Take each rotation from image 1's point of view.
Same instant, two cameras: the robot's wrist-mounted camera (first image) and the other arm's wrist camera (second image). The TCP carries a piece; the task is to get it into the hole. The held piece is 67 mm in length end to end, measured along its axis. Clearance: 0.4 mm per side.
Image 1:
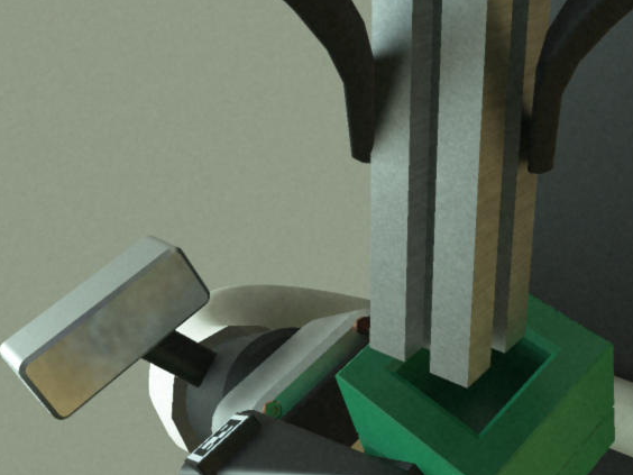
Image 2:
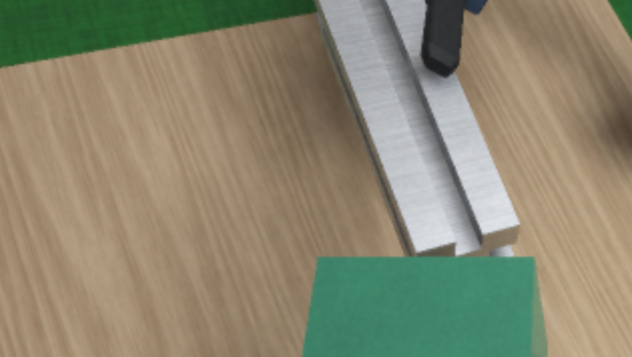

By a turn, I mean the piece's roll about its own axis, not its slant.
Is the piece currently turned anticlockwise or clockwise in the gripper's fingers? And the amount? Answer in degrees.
28° clockwise
